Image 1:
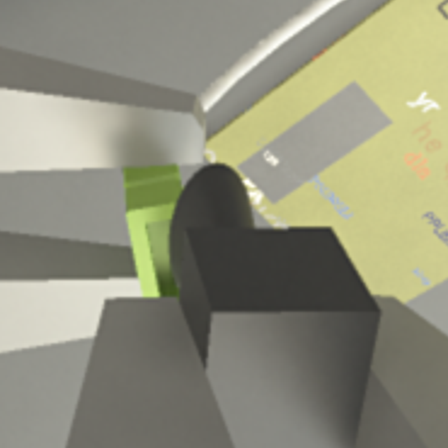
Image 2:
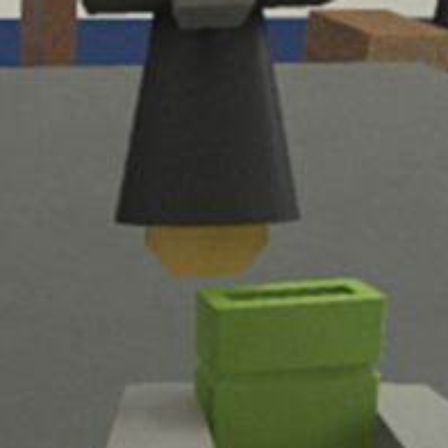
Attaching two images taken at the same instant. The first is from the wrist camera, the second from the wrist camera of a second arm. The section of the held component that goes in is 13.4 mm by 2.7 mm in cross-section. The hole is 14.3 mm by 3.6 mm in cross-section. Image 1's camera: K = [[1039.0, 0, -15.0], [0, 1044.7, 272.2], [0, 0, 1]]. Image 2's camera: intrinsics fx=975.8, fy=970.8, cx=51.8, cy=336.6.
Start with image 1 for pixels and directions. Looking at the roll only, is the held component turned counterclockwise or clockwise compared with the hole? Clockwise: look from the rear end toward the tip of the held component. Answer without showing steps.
clockwise
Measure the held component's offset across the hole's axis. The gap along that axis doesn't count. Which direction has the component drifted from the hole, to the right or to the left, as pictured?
It has drifted to the right.
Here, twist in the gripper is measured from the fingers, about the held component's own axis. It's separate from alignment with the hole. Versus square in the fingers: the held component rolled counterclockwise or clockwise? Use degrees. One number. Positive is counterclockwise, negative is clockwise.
0.0
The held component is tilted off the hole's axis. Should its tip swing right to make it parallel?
yes
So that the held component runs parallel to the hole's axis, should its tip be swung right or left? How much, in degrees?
3.6 degrees right
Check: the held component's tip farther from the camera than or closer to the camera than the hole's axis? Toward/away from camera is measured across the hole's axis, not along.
closer
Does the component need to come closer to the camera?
No.
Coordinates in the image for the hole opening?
(166, 265)
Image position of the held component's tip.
(201, 213)
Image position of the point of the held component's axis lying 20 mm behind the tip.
(229, 290)
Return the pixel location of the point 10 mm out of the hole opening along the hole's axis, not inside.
(171, 303)
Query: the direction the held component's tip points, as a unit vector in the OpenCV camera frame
[0.02, -0.50, 0.87]
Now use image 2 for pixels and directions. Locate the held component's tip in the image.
(205, 275)
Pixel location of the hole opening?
(289, 293)
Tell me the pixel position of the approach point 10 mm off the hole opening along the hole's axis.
(293, 202)
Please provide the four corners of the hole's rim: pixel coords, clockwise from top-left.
(220, 293), (344, 284), (358, 293), (230, 301)
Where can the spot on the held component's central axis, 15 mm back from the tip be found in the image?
(207, 141)
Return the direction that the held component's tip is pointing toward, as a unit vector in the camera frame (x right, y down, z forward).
[0.03, 0.97, 0.25]
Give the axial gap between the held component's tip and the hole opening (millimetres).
1.0
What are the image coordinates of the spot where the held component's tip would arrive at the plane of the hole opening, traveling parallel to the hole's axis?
(205, 283)
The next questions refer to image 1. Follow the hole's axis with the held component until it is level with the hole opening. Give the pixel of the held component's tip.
(201, 210)
